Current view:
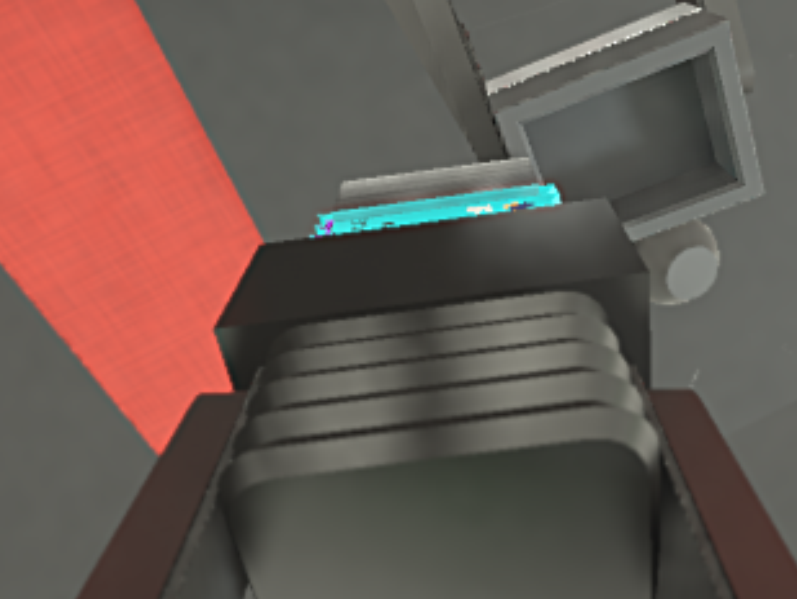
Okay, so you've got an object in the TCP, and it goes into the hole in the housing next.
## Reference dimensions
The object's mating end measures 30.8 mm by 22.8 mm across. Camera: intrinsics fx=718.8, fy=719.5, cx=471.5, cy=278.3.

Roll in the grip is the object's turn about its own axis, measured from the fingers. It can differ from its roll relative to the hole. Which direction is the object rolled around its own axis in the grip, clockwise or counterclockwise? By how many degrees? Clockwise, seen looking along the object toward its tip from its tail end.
8° counterclockwise
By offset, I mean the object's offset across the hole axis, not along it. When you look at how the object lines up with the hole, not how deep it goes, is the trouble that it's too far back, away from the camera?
Yes
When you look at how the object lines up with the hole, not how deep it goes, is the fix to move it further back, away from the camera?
No
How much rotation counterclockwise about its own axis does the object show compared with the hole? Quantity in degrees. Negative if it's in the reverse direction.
-14
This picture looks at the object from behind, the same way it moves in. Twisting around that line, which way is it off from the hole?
Clockwise.
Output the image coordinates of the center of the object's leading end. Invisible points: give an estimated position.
[445, 229]
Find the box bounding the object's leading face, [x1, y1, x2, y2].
[349, 157, 534, 295]
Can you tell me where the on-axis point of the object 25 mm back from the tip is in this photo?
[446, 298]
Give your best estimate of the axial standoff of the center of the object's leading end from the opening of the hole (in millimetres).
0.9
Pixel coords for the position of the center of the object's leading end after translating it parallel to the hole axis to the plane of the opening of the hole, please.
[445, 227]
